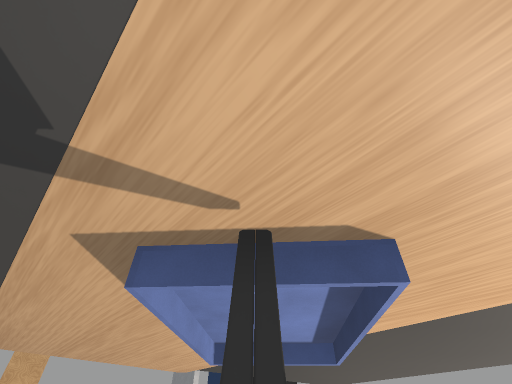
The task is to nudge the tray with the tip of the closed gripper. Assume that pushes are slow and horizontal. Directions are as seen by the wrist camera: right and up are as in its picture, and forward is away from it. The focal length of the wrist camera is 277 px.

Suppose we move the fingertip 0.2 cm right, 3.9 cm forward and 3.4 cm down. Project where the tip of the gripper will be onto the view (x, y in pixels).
(259, 281)

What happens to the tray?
It slides along with almost no turn.
